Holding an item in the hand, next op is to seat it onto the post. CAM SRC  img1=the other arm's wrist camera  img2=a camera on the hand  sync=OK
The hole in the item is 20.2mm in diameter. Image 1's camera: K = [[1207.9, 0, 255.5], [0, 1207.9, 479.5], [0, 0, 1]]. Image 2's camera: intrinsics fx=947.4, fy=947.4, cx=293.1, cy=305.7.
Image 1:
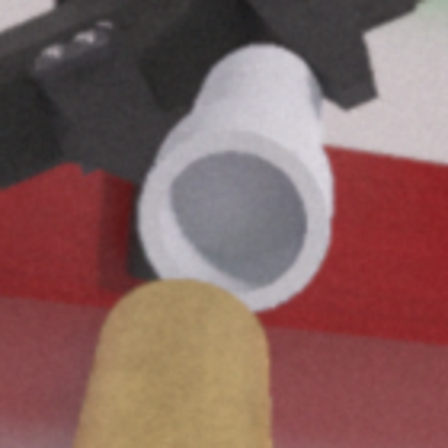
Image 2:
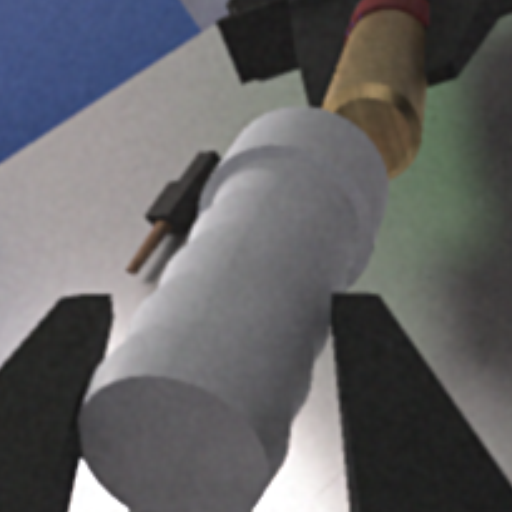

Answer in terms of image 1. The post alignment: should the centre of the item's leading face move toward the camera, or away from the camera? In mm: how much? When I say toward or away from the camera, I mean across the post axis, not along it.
6 mm away

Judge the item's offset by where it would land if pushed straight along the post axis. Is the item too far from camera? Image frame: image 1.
No

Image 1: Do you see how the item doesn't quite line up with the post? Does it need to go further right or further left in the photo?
It needs to go further left.

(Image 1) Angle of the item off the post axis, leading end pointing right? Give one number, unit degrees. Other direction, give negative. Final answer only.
-4

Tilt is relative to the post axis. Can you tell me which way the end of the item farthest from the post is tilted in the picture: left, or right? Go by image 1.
Right
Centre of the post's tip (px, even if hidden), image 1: [183, 350]
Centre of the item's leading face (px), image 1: [233, 224]
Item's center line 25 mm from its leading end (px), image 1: [246, 170]
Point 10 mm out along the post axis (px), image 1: [187, 316]
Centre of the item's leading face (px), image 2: [307, 184]
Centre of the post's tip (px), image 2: [367, 138]
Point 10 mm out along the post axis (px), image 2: [362, 159]
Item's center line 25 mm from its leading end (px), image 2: [268, 261]
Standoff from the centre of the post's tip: 29 mm
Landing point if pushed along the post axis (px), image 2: [329, 120]
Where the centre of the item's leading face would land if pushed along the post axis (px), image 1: [231, 308]

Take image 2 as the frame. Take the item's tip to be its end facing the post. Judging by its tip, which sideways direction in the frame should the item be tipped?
Left

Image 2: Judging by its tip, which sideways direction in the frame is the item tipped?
Right
